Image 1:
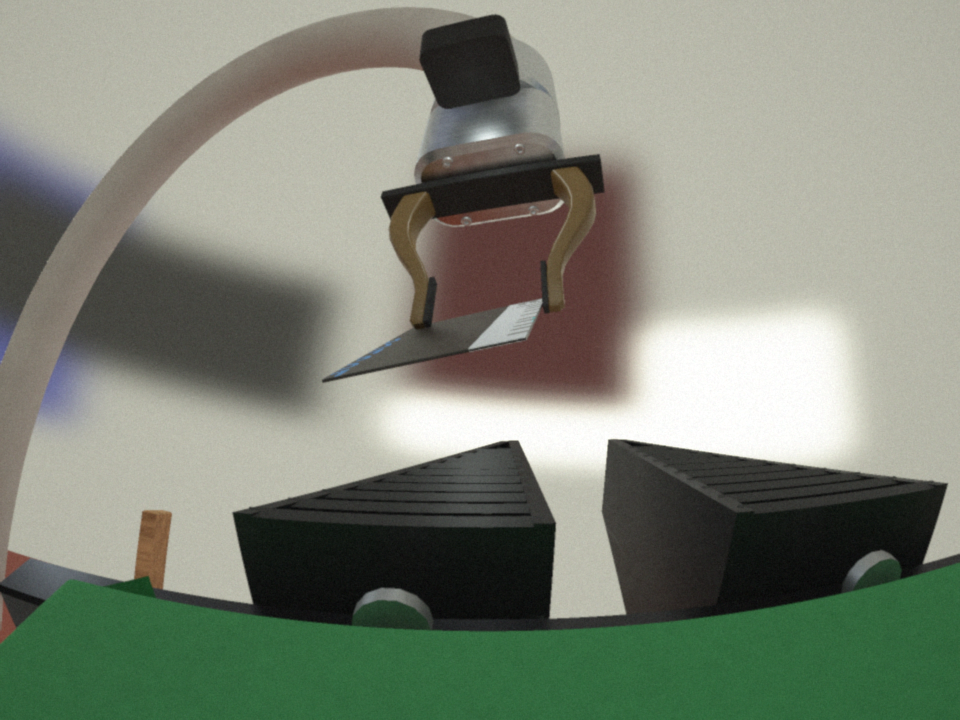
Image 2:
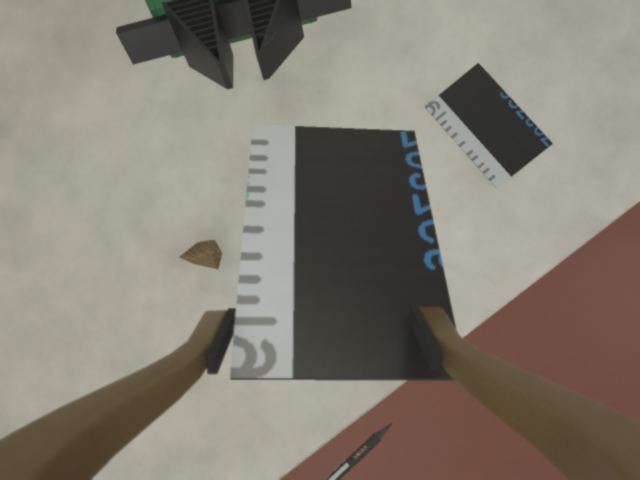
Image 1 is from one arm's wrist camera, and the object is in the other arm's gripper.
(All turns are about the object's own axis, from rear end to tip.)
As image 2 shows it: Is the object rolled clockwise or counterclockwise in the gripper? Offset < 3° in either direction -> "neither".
Clockwise
